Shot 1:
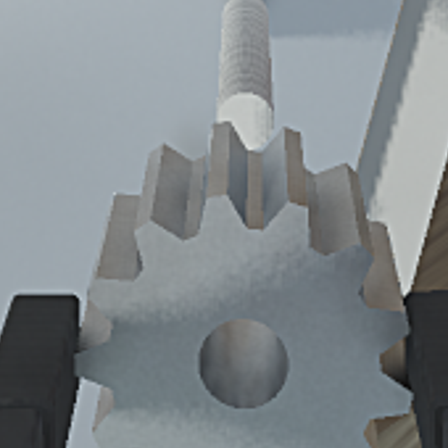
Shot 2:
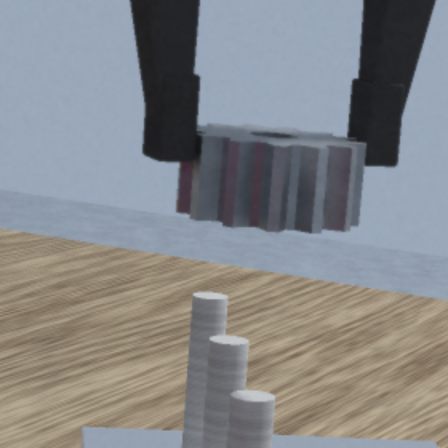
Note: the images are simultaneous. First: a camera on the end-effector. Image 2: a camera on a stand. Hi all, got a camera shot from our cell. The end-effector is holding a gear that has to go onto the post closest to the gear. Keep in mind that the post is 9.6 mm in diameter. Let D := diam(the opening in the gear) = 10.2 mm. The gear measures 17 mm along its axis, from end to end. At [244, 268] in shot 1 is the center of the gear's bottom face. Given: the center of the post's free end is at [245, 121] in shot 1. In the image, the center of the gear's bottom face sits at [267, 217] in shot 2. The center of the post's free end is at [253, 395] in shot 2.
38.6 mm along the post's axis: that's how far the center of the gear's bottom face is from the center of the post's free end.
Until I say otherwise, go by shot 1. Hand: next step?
It's lined up and straight, so slide it straight on.
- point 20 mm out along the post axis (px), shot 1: [245, 187]
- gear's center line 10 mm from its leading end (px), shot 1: [243, 320]
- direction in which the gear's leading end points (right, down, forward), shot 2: [-0.09, 0.98, 0.20]
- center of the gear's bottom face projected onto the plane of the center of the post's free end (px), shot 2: [253, 395]
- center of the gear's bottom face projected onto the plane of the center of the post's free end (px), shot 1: [244, 123]

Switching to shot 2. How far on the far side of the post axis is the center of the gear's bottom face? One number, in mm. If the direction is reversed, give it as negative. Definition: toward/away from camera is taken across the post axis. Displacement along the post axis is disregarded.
+0.3
